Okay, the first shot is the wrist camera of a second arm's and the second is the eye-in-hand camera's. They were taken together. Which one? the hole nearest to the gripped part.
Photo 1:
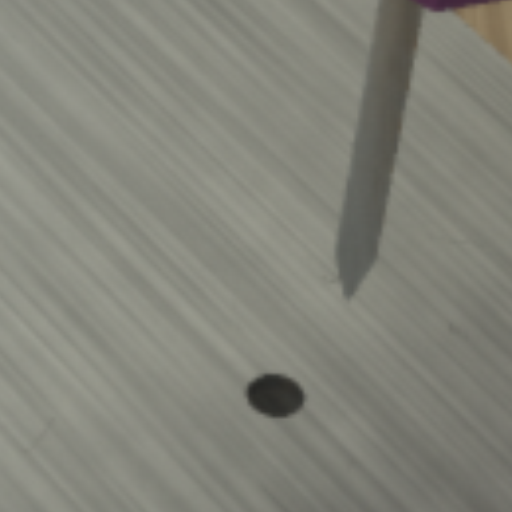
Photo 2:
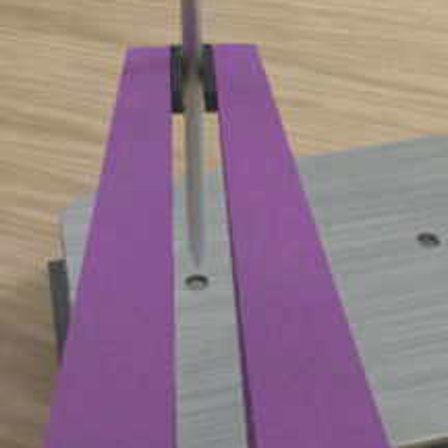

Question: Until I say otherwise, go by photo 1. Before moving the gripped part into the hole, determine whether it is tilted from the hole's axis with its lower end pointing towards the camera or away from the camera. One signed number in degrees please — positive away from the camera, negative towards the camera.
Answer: 0
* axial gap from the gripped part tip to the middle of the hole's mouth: 8.4 mm
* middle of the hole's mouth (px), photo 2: (196, 283)
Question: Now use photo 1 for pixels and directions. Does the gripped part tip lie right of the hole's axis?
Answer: yes
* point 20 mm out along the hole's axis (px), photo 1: (307, 204)
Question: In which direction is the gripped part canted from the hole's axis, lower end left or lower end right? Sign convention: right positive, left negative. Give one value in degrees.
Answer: 0
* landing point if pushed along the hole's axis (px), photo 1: (333, 376)
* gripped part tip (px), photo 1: (347, 298)
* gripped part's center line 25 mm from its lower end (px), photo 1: (394, 42)
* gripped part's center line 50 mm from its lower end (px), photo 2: (190, 11)
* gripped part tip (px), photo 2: (197, 267)
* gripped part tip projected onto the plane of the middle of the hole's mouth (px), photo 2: (198, 303)
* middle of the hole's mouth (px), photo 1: (275, 395)
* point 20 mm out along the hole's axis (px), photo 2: (193, 196)
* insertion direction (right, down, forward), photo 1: [-0.03, 0.66, 0.75]
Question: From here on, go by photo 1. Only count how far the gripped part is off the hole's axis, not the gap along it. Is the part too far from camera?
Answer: Yes
